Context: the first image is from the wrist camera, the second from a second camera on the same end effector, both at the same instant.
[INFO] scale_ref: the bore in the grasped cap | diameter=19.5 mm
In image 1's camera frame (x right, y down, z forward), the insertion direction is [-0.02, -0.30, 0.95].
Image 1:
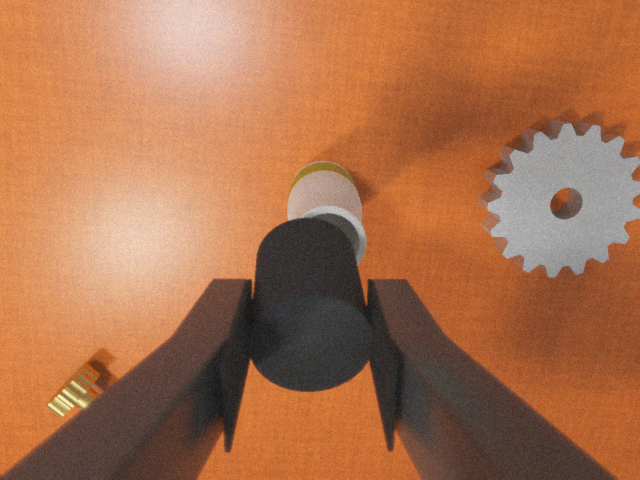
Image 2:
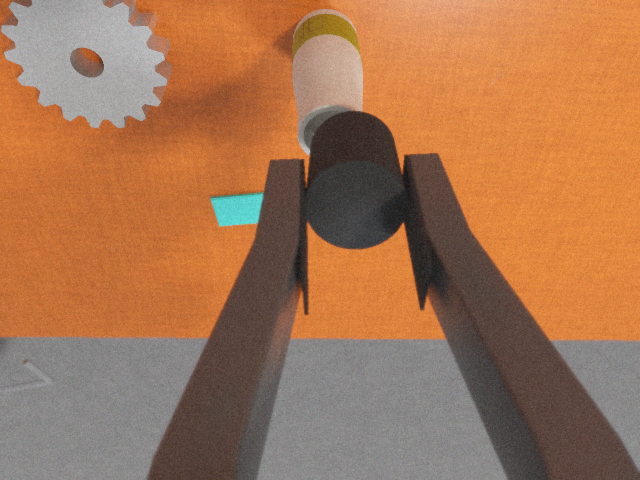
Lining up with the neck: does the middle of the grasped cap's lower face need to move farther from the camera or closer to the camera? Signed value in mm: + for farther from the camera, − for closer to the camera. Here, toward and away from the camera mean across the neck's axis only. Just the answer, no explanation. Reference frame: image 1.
-0.9
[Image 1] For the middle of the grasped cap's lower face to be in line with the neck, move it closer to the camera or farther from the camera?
Closer
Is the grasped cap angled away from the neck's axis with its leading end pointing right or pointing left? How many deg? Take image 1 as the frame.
2° left
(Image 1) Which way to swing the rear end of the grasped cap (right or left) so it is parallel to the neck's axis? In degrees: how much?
2° left
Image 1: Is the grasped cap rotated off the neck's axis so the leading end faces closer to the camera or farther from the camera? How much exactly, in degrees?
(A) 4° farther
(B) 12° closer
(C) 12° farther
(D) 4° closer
B
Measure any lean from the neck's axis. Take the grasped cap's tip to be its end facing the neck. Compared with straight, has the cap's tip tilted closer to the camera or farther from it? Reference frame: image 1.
Closer to the camera.
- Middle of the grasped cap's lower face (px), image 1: (305, 260)
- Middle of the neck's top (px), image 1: (327, 244)
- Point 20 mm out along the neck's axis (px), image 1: (330, 274)
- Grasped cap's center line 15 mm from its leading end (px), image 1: (308, 300)
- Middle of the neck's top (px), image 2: (331, 135)
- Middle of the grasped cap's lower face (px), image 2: (352, 151)
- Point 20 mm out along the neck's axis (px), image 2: (334, 182)
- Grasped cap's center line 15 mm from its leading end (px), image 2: (354, 177)
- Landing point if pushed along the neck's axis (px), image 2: (350, 131)
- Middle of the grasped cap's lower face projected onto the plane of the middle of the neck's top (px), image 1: (306, 248)
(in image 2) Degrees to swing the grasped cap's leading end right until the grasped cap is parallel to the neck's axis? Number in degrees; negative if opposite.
-2
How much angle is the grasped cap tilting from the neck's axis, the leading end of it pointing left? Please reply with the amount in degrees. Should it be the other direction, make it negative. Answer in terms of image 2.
-2
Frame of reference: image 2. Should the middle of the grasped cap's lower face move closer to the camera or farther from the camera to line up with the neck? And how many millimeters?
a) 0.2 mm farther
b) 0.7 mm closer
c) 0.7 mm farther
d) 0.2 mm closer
c
